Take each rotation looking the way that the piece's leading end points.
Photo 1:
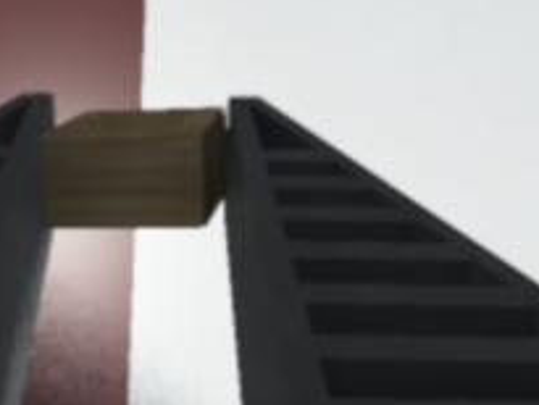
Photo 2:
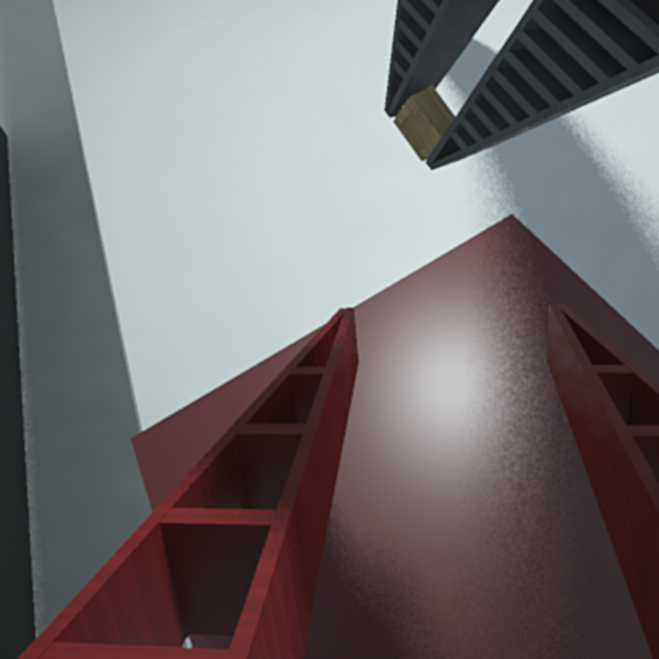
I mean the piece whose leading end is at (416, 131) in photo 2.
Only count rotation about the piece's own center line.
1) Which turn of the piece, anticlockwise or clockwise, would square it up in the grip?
Clockwise
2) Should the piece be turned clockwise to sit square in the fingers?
Yes
